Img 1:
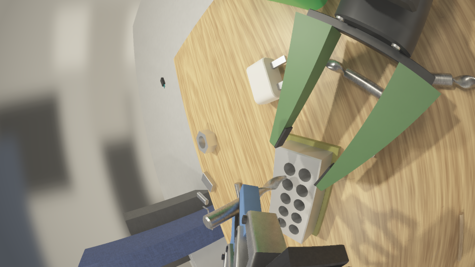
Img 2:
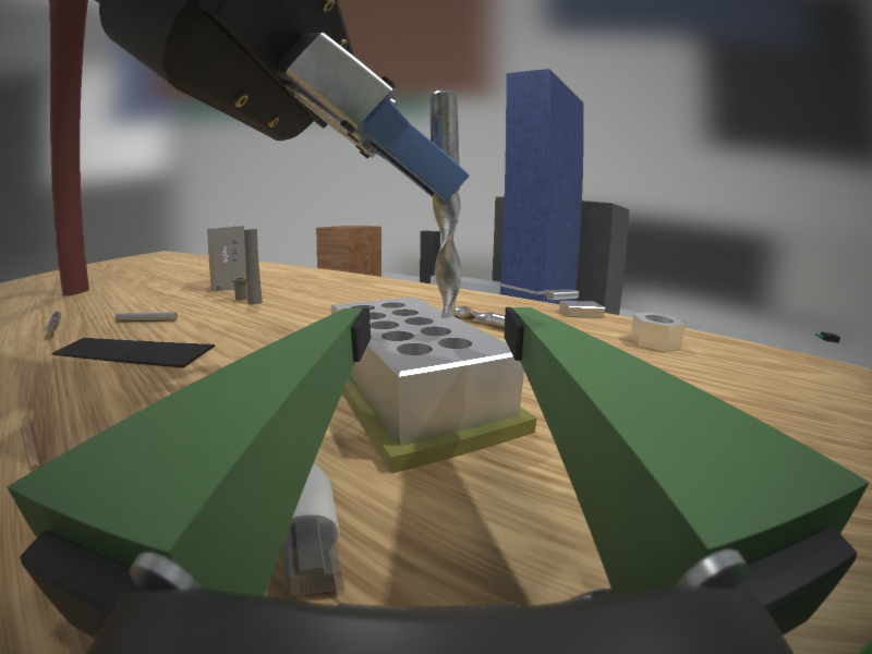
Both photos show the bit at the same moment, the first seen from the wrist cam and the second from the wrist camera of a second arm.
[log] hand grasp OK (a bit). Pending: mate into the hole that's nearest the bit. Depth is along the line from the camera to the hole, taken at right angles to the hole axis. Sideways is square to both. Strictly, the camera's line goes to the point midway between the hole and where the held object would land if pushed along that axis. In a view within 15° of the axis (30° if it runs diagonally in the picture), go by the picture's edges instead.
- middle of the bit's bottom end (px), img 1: [282, 178]
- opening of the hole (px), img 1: [289, 169]
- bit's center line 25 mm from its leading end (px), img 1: [263, 190]
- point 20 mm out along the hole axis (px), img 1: [275, 177]
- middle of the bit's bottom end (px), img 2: [449, 314]
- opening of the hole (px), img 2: [455, 343]
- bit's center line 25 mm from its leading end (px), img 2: [447, 243]
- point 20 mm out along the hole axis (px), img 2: [456, 286]
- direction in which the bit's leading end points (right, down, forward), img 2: [0.03, 0.96, 0.29]
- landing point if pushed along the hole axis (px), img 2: [448, 338]
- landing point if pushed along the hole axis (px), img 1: [288, 174]

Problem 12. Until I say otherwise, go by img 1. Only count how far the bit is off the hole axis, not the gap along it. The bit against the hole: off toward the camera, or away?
away

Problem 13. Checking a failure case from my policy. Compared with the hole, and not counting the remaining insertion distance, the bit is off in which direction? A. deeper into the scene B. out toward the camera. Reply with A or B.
A
